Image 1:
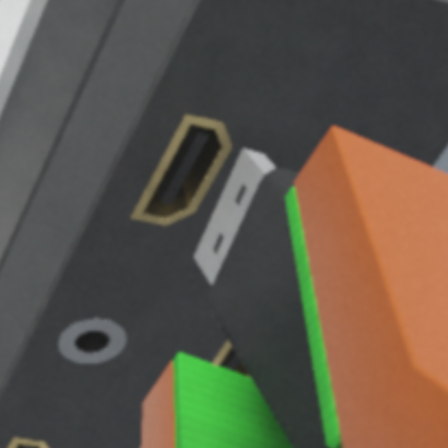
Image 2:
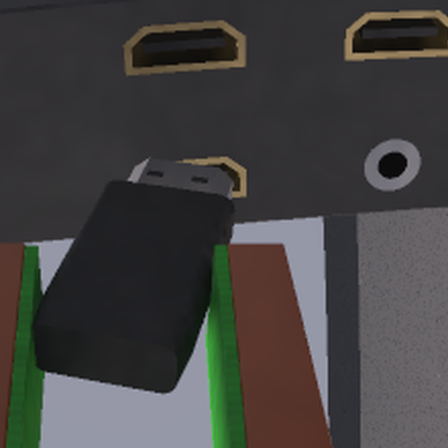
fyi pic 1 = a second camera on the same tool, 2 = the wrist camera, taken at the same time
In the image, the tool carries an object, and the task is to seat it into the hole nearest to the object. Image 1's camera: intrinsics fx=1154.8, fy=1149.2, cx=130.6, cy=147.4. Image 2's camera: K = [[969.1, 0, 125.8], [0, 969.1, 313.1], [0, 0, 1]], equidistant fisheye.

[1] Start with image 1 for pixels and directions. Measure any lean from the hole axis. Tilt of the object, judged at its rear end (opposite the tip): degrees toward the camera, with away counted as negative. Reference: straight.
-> 15°
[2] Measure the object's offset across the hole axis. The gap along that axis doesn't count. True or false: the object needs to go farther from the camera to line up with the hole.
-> False
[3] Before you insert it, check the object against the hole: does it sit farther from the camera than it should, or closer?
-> Farther
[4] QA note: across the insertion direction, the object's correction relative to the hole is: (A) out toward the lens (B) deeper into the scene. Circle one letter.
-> A
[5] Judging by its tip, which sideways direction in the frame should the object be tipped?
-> Right
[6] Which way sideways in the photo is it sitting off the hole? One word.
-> right
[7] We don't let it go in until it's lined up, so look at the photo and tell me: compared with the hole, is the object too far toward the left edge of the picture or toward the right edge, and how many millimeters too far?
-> Toward the right edge, 4.5 mm
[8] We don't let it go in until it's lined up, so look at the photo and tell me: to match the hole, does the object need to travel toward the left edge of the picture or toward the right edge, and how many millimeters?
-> Toward the left edge, 4.5 mm
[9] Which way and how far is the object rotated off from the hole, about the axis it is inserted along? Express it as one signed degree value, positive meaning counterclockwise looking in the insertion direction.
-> -4°
